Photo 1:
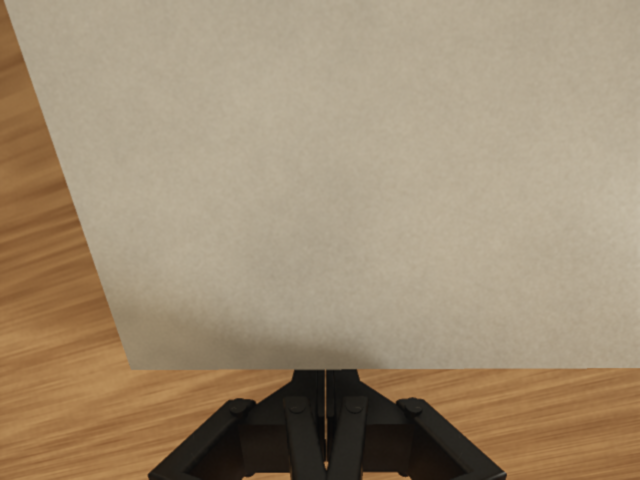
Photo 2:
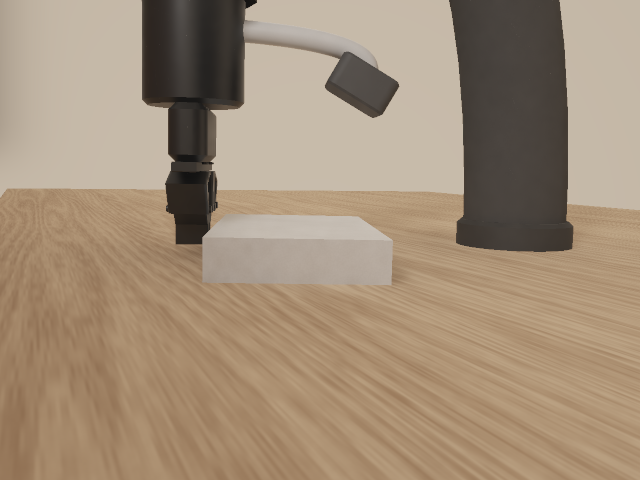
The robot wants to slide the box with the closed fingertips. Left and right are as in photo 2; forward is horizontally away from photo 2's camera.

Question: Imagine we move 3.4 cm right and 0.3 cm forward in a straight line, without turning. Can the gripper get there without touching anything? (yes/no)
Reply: no
